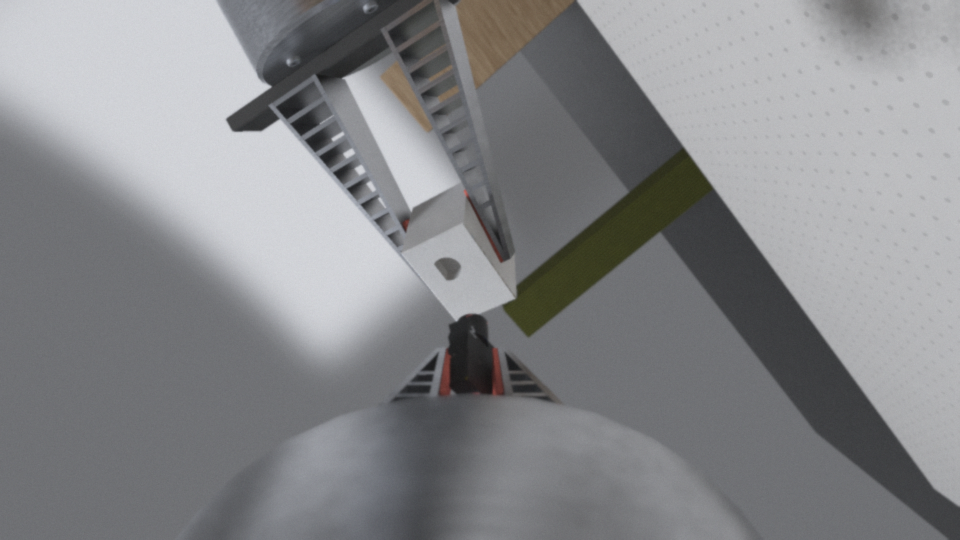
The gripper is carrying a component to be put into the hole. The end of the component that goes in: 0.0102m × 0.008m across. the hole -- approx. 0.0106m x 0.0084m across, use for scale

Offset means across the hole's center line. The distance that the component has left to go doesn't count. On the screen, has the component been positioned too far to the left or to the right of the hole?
It has been positioned too far to the right.
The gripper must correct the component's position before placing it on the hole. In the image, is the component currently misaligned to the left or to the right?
To the right
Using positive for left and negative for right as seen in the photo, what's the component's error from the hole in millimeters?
-10.1 mm
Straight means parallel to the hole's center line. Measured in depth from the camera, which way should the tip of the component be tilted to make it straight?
Away from the camera
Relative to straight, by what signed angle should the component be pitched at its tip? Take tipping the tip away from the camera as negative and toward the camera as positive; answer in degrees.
-6.0°
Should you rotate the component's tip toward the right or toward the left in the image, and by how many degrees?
Toward the right, 2.5°
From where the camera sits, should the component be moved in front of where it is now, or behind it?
behind
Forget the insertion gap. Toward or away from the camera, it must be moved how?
Away from the camera
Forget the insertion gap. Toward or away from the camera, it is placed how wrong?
Too much toward the camera
